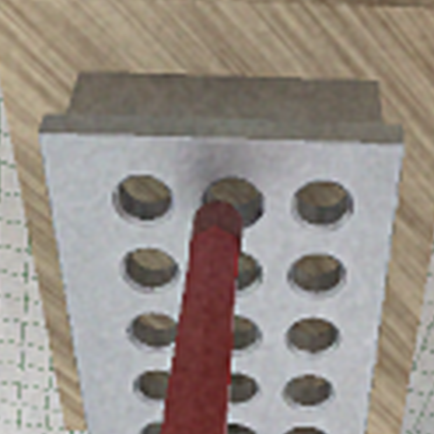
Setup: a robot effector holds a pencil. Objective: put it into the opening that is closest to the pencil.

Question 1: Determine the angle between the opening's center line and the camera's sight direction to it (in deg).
35 deg
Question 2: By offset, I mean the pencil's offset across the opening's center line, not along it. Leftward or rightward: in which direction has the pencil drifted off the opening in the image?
Leftward
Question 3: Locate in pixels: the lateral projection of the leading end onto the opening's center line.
[232, 207]
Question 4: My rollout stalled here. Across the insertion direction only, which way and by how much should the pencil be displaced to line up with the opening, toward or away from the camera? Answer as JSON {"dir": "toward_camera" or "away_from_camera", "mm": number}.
{"dir": "toward_camera", "mm": 4}
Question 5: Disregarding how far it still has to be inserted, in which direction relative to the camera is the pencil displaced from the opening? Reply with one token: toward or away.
away
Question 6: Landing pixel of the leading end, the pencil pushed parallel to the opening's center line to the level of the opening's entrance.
[218, 219]
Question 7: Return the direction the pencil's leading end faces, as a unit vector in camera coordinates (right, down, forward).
[0.00, -0.55, 0.84]
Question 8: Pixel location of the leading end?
[218, 222]
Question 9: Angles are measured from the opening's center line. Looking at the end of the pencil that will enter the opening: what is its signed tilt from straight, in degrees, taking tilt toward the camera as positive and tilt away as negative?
-14°
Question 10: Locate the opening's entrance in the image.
[233, 204]
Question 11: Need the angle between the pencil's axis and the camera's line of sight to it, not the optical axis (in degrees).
23 deg
